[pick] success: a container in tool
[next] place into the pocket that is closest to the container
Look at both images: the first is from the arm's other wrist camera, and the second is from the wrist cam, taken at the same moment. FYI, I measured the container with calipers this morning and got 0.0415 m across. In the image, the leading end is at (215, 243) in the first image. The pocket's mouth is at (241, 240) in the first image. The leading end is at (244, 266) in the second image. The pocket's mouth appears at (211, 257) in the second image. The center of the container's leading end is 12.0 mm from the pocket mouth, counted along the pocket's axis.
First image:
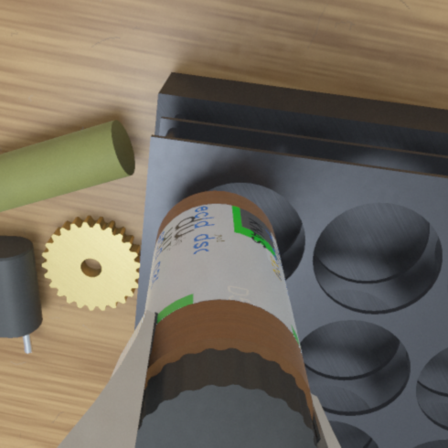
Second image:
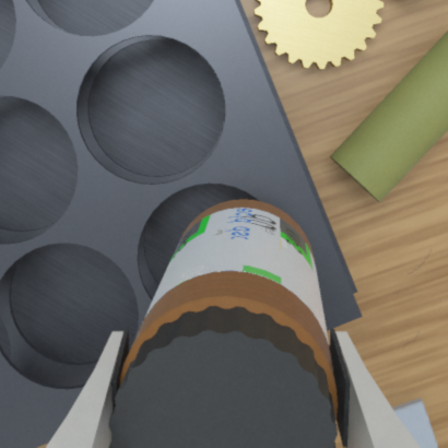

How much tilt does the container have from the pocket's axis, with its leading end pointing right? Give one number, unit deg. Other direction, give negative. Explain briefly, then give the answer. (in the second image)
Leading end at (244, 266)
50 mm back along its center line: (236, 329)
If it were straight, that would be at (251, 313)
The difference has a component of 15.5 px left
At about 4.26 px/mm, that's 15.5 / 4.26 = 3.6 mm
Its tail end leans asin(3.6 / 50) = 4° that way, so its leading end points right
So: +4

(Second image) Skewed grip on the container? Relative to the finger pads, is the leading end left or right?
Right

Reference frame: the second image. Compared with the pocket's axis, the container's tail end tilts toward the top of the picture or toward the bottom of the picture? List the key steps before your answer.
Leading end at (244, 266)
50 mm back along its center line: (236, 329)
If it were straight, that would be at (251, 313)
The difference has a component of 15.8 px toward the bottom of the picture
At about 4.21 px/mm, that's 15.8 / 4.21 = 3.8 mm
Its tail end leans asin(3.8 / 50) = 4° that way, so its leading end points toward the top of the picture
So: Down

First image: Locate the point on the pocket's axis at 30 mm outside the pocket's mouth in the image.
(237, 284)

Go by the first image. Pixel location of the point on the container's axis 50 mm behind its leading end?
(218, 324)

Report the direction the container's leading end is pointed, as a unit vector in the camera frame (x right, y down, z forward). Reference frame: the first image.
[-0.01, -0.35, 0.94]

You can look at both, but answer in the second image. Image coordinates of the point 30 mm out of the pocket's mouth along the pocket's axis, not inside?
(210, 280)

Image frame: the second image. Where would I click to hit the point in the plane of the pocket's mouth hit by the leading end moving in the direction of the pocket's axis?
(243, 257)

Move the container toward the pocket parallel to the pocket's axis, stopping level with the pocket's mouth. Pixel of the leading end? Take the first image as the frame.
(218, 228)
